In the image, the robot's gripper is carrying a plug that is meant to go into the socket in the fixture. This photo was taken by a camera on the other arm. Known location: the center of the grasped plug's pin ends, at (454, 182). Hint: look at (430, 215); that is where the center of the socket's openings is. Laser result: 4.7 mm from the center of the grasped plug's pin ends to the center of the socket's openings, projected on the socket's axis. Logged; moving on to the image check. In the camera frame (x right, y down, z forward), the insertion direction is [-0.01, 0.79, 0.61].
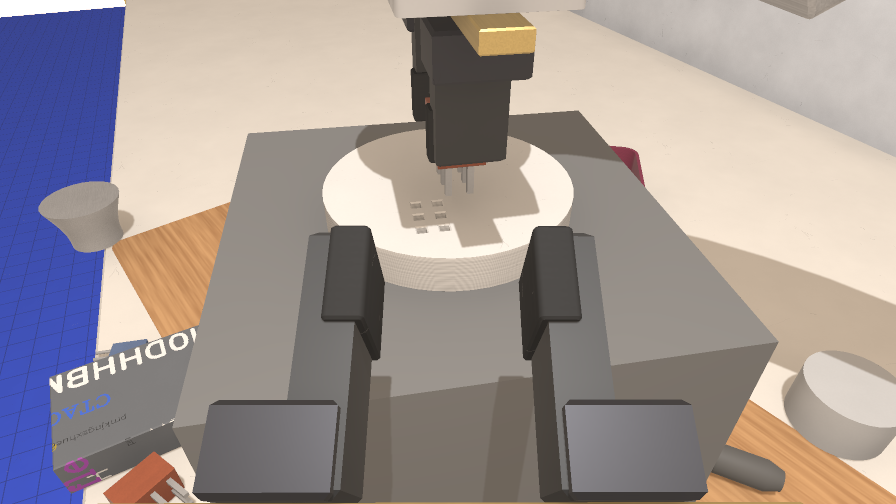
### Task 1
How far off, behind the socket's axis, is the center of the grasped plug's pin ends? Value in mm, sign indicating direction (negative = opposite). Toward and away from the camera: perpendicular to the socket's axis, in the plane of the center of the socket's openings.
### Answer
15.7
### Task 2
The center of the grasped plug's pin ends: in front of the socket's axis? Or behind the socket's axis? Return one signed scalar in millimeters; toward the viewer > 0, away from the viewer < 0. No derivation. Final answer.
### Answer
-15.7
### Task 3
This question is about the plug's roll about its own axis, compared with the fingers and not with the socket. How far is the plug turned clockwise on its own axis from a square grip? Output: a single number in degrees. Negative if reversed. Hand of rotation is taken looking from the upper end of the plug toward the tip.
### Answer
0
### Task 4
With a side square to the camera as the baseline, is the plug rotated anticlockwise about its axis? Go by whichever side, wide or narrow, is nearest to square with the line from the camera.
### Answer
Yes
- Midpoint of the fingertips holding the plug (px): (456, 134)
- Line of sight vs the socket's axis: 56°
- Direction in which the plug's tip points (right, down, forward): [-0.01, 0.79, 0.61]
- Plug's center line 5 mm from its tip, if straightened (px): (454, 170)
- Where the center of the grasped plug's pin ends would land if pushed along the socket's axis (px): (454, 192)
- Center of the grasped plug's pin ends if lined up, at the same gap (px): (429, 204)
